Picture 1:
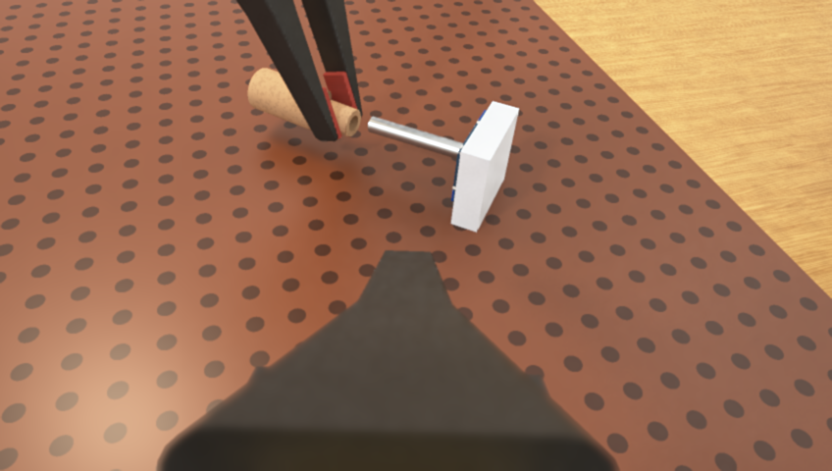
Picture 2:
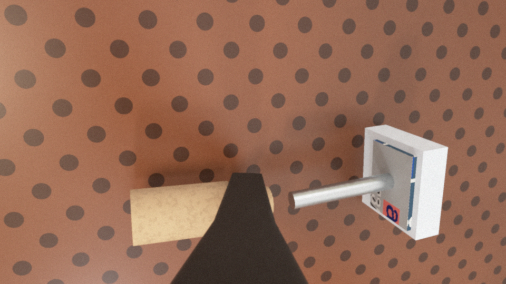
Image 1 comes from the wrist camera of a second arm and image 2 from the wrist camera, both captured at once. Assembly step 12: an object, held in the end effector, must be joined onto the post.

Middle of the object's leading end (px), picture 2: (268, 202)
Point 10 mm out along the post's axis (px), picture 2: (266, 205)
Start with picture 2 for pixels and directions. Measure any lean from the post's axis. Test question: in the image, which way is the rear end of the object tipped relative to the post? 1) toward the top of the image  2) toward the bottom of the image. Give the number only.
1
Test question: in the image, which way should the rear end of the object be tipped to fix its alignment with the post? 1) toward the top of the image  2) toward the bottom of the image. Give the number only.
2
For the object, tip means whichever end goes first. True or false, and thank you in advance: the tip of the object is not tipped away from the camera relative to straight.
False
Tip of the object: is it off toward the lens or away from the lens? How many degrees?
Away from the lens, 3°
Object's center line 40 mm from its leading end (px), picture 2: (160, 214)
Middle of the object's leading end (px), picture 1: (353, 123)
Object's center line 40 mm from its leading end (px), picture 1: (278, 95)
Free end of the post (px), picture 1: (371, 124)
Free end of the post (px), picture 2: (291, 200)
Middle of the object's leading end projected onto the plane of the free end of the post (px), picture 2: (289, 197)
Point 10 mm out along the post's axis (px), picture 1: (350, 117)
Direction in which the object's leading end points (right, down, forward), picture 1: [0.88, 0.38, -0.30]
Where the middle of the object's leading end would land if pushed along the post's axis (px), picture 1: (371, 129)
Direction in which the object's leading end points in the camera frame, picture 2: [0.95, -0.06, 0.31]
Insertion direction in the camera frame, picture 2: [0.95, -0.14, 0.28]
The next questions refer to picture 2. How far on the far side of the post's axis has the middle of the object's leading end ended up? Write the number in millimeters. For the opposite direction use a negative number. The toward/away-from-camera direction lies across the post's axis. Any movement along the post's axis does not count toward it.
2.1
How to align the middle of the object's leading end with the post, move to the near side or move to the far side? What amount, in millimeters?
Near side, 2.1 mm
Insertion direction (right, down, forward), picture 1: [0.92, 0.32, -0.24]
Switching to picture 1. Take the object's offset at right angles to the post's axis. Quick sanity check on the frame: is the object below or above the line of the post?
Below
